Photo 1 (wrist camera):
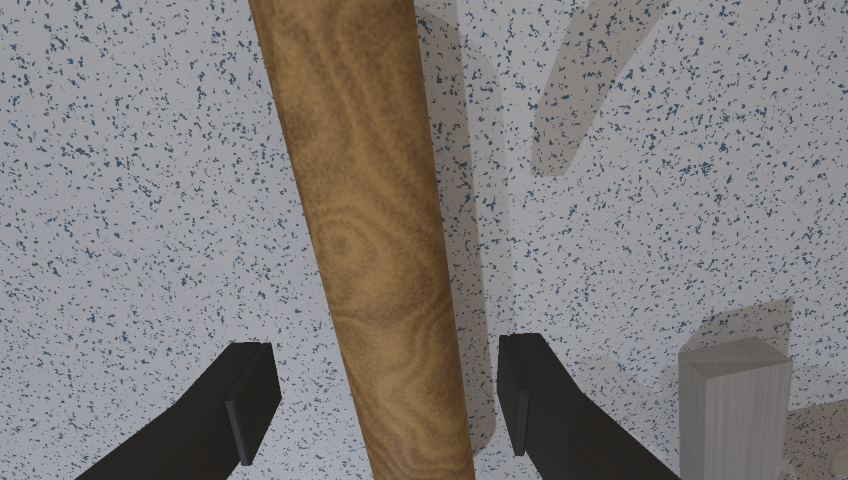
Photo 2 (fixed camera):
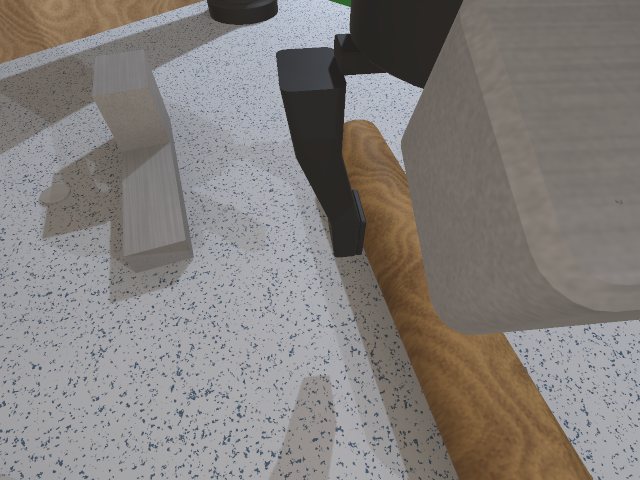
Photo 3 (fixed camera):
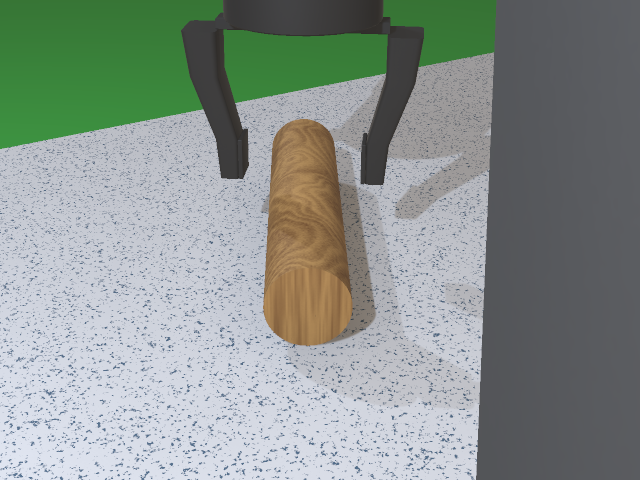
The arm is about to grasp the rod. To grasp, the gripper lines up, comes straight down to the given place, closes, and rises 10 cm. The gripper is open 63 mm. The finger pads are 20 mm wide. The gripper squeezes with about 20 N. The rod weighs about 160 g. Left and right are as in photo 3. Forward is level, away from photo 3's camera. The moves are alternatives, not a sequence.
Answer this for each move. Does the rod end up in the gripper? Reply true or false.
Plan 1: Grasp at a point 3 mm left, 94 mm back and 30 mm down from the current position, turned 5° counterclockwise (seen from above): true
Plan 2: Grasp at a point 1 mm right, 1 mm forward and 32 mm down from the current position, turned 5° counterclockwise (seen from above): true
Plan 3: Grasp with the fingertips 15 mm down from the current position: false
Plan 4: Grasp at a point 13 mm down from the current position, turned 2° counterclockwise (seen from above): false
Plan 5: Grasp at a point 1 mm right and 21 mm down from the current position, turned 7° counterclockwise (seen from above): true
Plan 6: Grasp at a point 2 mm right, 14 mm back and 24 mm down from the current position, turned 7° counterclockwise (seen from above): true
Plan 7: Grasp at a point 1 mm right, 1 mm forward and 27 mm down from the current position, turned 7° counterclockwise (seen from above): true
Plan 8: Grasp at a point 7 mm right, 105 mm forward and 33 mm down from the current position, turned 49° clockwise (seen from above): false
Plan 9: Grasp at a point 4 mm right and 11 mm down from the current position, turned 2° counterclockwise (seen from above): false
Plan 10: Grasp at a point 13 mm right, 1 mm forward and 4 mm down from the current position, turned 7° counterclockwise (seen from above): false
